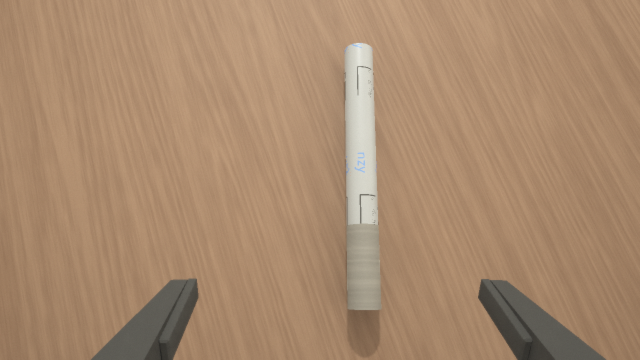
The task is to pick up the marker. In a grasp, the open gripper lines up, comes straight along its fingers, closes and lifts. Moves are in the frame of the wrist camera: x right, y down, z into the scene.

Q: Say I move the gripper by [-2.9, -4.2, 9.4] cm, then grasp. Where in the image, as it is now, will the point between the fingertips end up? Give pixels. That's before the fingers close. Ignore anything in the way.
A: [277, 160]

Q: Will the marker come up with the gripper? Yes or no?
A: No

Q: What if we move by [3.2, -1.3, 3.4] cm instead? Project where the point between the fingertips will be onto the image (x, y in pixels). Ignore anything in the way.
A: [421, 228]

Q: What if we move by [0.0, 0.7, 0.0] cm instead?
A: [340, 311]

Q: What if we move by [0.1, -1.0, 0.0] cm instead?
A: [344, 254]

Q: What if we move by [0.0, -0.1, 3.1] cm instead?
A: [335, 264]
